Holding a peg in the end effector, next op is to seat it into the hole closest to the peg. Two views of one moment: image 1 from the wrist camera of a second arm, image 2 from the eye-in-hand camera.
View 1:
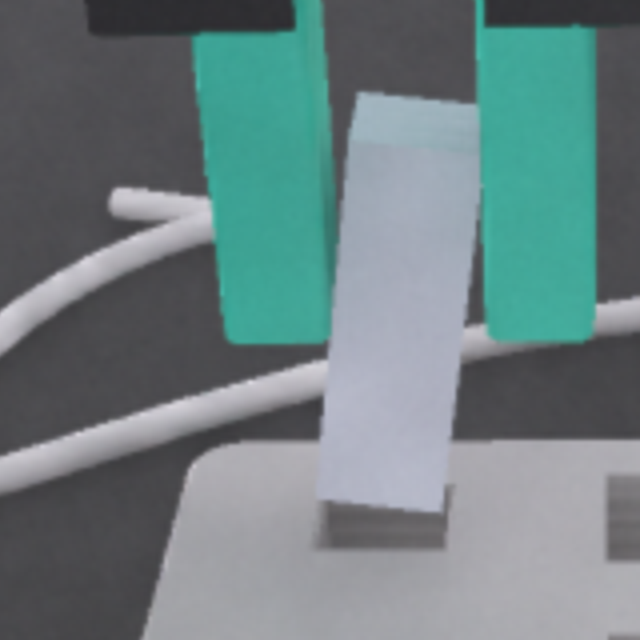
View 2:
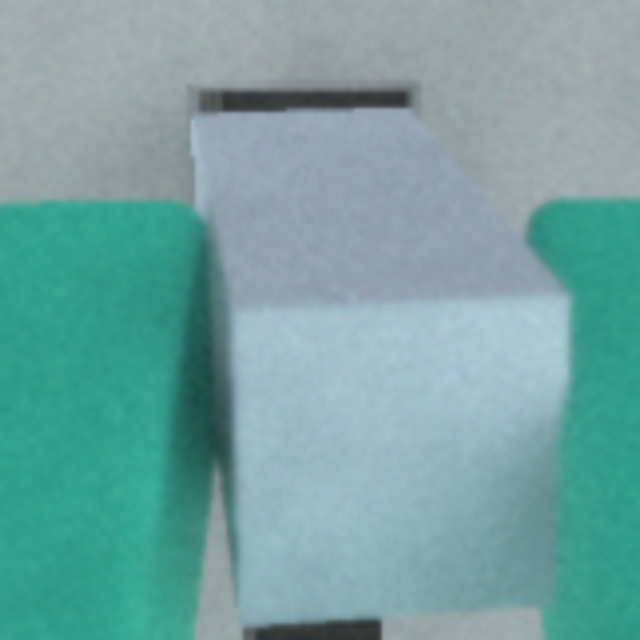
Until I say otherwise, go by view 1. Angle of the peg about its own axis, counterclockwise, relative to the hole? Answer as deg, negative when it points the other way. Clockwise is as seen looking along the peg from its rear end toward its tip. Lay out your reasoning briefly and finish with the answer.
Across its tip, its midline runs from [320, 468] to [444, 482]
Matched to the hole, that would run from [320, 468] to [444, 482]
So it's rolled about 0°
Answer: 0
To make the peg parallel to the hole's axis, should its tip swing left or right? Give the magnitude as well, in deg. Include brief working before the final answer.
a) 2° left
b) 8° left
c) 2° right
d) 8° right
Tip at [382, 475]
30 mm back along its center line: [404, 266]
If it were straight, that would be at [373, 264]
The difference has a component of 31.6 px right
At about 8.0 px/mm, that's 31.6 / 8.0 = 4.0 mm
Its rear end leans asin(4.0 / 30) = 8° that way, so its tip points left
Answer: d
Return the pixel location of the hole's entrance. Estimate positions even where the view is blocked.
[384, 516]
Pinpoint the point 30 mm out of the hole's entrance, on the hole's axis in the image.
[375, 309]
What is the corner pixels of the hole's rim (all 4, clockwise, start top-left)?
[326, 486], [450, 485], [444, 548], [315, 548]
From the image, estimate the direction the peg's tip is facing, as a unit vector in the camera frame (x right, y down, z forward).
[-0.08, 0.86, 0.50]
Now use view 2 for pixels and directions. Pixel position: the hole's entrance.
[306, 196]
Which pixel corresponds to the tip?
[303, 216]
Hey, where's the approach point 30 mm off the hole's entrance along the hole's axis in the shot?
[290, 309]
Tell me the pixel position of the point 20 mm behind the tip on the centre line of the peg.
[333, 292]
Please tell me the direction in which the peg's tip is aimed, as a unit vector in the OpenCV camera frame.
[-0.14, -0.26, 0.96]
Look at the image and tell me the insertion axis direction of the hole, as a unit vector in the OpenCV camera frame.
[0.00, -0.26, 0.97]
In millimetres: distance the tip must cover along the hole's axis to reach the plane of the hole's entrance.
6.1 mm
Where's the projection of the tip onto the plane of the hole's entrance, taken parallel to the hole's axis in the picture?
[306, 197]
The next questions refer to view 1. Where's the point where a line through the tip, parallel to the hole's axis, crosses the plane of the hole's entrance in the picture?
[384, 516]
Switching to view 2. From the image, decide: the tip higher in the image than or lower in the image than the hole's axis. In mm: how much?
0.1 mm lower
